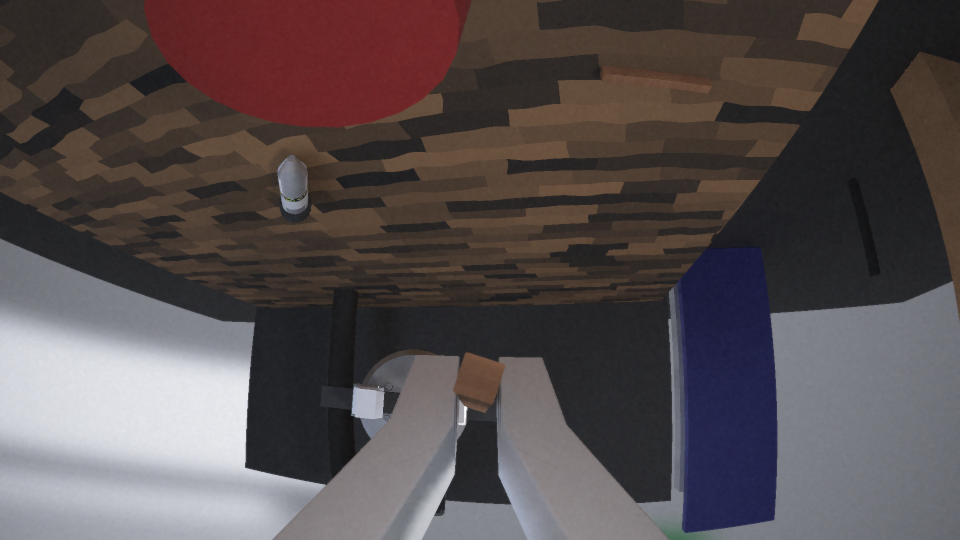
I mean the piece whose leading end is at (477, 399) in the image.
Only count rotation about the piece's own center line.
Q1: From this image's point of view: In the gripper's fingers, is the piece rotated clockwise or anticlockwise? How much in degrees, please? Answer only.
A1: 16.7° clockwise
